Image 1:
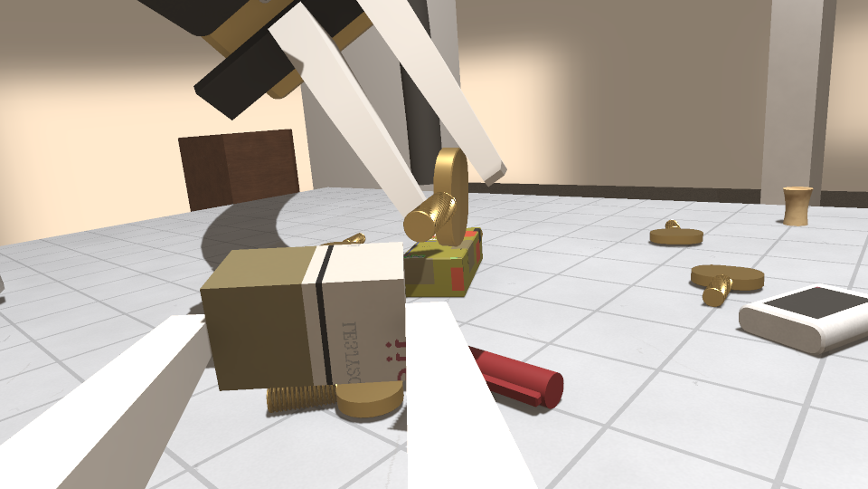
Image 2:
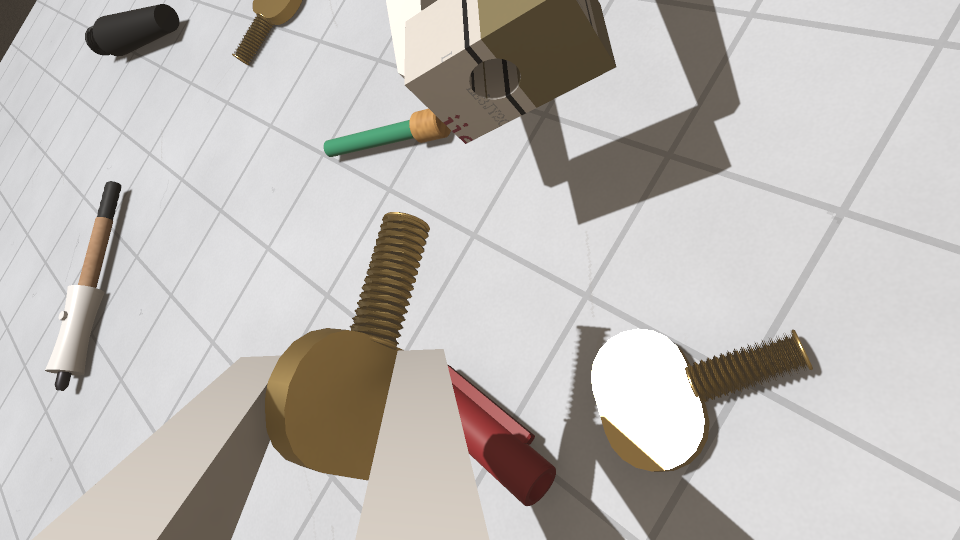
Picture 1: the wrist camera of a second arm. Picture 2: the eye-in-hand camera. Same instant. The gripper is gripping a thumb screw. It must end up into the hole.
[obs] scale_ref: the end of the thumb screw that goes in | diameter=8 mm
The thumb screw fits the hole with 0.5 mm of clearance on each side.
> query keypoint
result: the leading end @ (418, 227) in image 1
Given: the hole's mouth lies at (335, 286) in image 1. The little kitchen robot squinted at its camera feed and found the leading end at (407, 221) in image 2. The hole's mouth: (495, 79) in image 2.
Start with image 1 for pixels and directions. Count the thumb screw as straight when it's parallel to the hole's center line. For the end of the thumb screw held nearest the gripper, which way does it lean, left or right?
right
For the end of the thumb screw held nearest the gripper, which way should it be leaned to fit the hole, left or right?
left
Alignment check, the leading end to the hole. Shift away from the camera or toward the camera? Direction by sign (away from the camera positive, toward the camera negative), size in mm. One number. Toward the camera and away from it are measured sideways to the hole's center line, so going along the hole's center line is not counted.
+5.5
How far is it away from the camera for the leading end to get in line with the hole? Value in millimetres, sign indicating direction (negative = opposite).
+5.5
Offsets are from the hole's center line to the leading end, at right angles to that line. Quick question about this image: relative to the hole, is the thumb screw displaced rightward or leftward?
It's displaced rightward.
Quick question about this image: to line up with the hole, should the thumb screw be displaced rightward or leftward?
It should be displaced leftward.
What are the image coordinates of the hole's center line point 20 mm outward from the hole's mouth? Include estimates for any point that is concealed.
(345, 249)
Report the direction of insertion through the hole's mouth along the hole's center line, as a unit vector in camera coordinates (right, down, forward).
[0.05, 0.34, -0.94]
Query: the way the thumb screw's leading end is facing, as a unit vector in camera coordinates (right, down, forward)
[-0.31, 0.30, -0.90]
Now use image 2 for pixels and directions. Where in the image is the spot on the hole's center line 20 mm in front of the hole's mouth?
(503, 168)
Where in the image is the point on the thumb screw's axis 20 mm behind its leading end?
(372, 341)
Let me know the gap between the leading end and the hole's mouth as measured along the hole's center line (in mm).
24.4
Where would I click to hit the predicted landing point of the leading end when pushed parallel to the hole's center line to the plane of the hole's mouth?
(408, 112)
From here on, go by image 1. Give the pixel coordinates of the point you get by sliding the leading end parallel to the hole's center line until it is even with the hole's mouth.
(422, 267)
